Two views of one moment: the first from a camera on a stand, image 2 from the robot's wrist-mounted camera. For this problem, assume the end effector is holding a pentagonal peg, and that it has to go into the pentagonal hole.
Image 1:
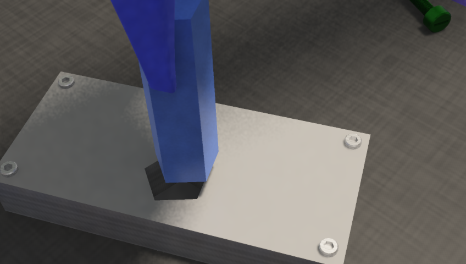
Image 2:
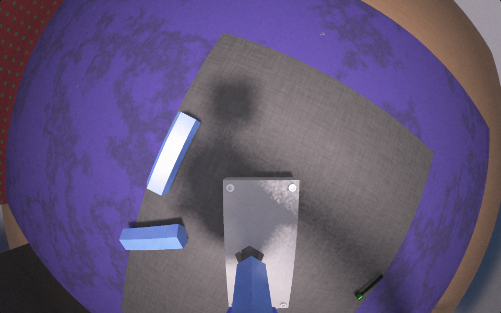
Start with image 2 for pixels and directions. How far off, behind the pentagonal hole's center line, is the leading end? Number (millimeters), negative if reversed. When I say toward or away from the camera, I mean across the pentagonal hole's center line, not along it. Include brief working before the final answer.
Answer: Image 2: leading end at (251, 267), pentagonal hole at (249, 258)
Image 1: leading end at (186, 160), pentagonal hole at (177, 176)
Let g be the gap along the axis, d the offset away from image 2's camera, and s the offset to the right in image 2
s ≈ 1.6 mm
In image 2 it looks 7.5 mm out along the axis: 0.52 g + 0.85 d - 0.01 s = 7.5
In image 1 it looks 4.6 mm out along the axis: 0.6 g - 0.39 d + 0.7 s = 4.6
Solving: g = 8.3 mm, d = 3.8 mm
Answer: 3.8
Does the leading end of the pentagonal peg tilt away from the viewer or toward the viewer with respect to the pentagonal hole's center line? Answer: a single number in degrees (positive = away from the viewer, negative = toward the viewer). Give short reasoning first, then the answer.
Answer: If it were straight, the pentagonal peg would be seen about 34° from end-on
It's seen about 34° from end-on
Its back end leans 34 - 34 = 0°
Answer: 0
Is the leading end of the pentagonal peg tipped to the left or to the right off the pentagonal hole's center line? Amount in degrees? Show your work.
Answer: Leading end at (251, 267)
30 mm back along its center line: (251, 293)
If it were straight, that would be at (250, 293)
The difference has a component of 0.9 px to the right
At about 1.63 px/mm, that's 0.9 / 1.63 = 0.6 mm
Its back end leans asin(0.6 / 30) = 1° that way, so its leading end points to the left
Answer: 1 deg left
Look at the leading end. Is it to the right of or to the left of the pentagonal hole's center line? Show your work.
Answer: Leading end at (251, 267), pentagonal hole at (249, 258)
Gap along the axis ≈ 8.3 mm
Pushed straight in, it lands at (251, 262)
Its miss has a component of 2.1 px to the right
Scale that way ≈ 1.26 px/mm
Offset = 2.1 / 1.26 = 1.7 mm
Answer: Right
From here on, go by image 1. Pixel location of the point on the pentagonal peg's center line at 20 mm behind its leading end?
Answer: (181, 120)
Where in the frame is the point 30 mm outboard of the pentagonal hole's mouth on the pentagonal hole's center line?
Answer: (167, 118)
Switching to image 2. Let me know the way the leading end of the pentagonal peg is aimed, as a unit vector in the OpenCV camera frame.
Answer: [0.00, 0.01, 1.00]
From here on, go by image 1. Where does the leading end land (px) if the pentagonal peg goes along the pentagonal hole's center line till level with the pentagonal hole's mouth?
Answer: (188, 174)
